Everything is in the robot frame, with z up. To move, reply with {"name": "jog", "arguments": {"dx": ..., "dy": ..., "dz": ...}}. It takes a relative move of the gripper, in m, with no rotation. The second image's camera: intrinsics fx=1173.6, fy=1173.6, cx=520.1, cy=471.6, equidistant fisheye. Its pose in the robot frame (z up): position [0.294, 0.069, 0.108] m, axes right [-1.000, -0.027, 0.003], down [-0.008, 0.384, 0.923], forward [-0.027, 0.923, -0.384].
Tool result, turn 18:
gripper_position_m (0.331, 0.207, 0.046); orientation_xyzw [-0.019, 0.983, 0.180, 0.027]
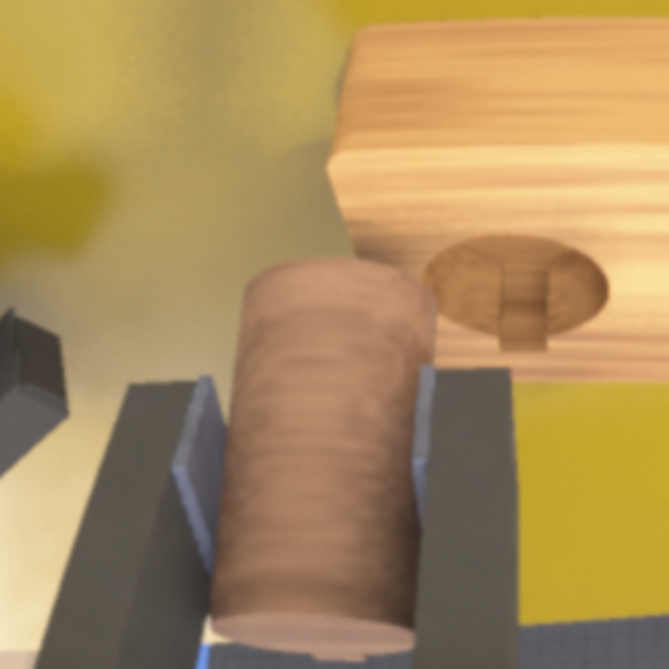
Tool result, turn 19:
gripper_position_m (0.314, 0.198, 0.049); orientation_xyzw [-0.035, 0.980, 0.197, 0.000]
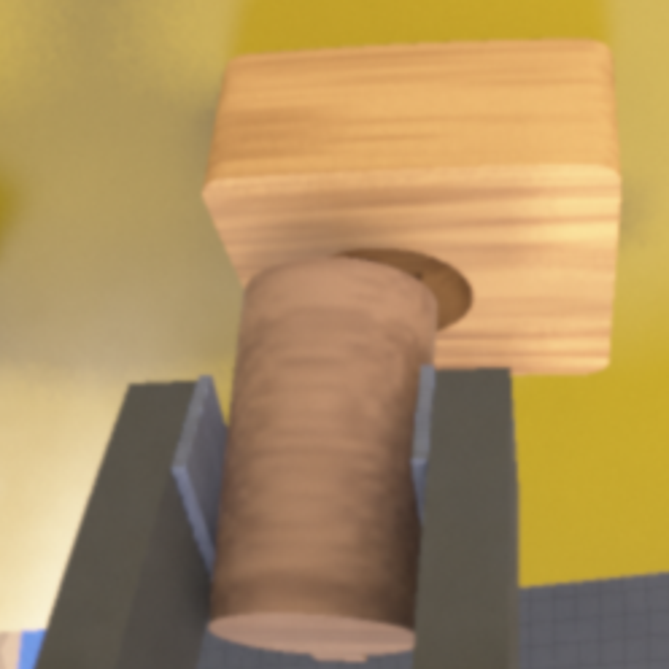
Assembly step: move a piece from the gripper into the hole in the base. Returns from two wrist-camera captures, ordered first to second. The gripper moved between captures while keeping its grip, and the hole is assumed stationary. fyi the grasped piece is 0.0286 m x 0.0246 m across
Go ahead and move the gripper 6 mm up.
{"name": "jog", "arguments": {"dx": 0.000, "dy": 0.000, "dz": 0.006}}
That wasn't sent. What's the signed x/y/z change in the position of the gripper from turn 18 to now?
(-0.017, -0.009, 0.003)
